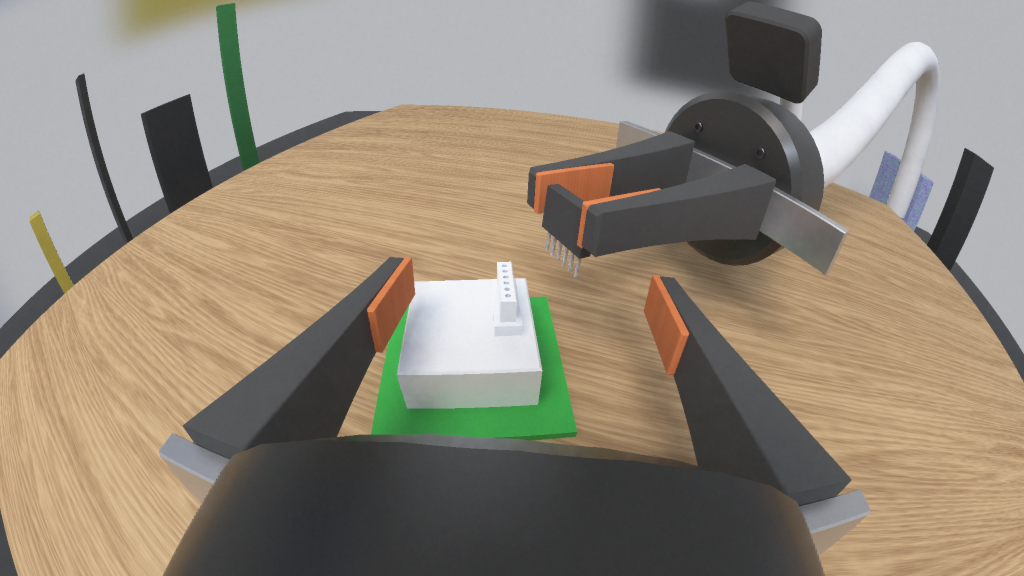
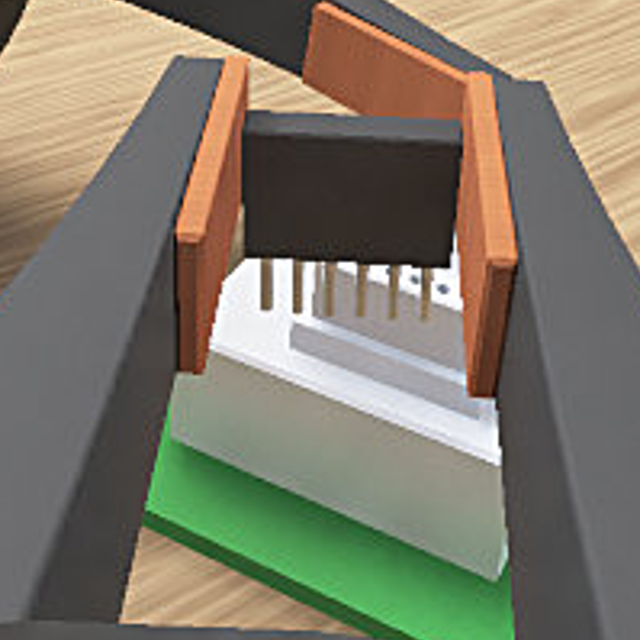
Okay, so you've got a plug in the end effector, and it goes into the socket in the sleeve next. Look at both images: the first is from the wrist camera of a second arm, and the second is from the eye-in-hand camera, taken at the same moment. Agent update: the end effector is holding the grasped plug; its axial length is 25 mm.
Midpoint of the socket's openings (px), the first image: (506, 279)
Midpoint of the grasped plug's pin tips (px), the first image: (560, 262)
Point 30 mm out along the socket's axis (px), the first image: (507, 200)
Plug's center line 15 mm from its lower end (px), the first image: (567, 224)
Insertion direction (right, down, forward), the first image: [-0.02, 0.79, 0.61]
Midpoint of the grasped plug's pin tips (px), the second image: (344, 313)
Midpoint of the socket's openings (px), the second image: (404, 274)
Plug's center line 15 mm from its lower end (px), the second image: (349, 203)
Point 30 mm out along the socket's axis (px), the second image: (428, 59)
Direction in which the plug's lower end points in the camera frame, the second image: [-0.01, 0.84, 0.54]
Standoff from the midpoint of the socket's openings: 6.5 mm
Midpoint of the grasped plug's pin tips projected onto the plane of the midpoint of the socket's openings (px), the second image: (341, 358)
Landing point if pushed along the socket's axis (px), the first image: (558, 277)

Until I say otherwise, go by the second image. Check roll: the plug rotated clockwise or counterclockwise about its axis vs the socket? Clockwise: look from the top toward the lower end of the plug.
Counterclockwise

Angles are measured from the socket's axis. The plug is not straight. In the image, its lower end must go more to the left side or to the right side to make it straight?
left

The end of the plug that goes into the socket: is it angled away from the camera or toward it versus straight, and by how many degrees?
Away from the camera, 3°

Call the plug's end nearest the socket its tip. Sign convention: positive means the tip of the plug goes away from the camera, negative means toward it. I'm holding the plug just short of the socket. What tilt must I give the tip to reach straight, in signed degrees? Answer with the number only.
-3

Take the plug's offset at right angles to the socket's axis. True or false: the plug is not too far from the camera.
True

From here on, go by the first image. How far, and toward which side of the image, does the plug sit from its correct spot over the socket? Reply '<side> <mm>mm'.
right 18.4mm
